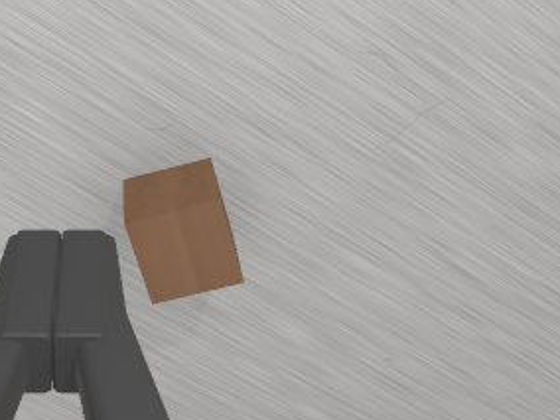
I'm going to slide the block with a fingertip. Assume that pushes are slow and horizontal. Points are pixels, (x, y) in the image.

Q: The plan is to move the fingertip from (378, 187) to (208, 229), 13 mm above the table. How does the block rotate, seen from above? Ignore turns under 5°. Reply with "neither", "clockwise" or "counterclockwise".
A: neither
